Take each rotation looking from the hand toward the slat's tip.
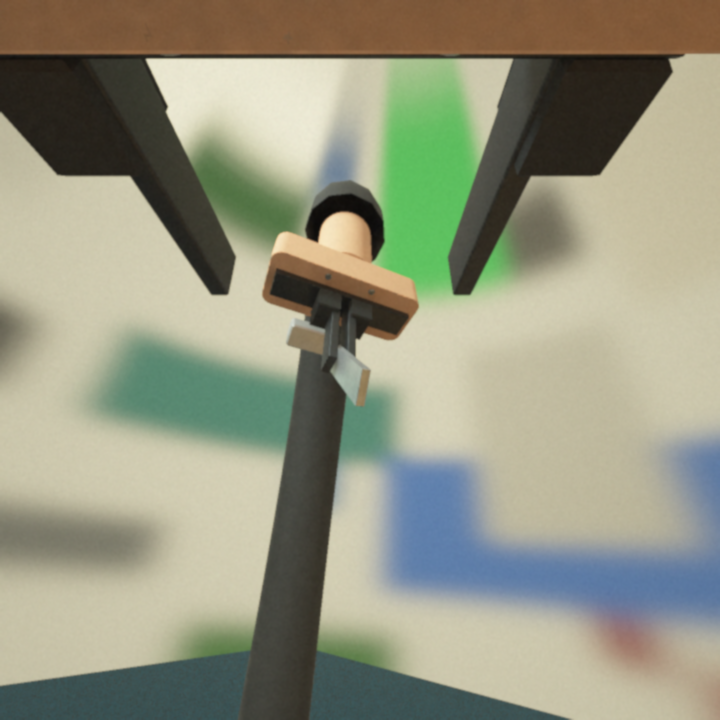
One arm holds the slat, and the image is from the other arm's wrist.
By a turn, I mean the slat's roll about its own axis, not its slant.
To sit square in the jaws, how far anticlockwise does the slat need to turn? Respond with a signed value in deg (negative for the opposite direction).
8
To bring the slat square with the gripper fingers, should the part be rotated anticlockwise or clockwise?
anticlockwise
